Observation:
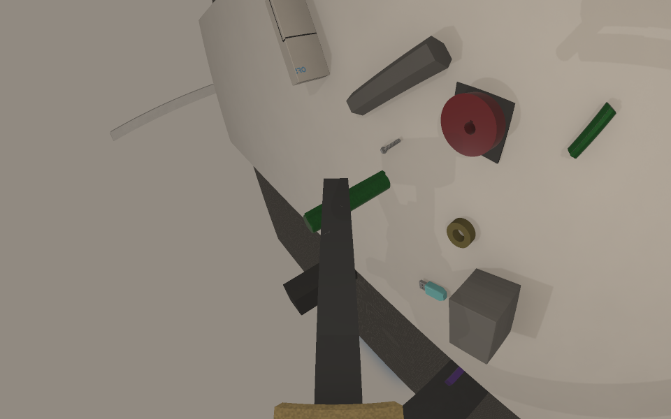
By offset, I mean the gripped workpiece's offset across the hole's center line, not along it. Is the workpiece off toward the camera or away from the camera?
away from the camera
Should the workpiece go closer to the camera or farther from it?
Closer
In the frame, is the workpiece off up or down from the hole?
down
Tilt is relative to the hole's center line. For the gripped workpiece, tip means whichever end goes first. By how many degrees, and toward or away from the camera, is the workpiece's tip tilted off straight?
9 degrees, toward the camera.
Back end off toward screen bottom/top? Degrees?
Toward screen bottom, 4°
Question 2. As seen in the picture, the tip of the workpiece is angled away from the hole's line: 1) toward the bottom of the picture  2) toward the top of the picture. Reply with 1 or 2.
2
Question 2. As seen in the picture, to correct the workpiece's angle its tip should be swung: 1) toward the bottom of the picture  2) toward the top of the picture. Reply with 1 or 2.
1
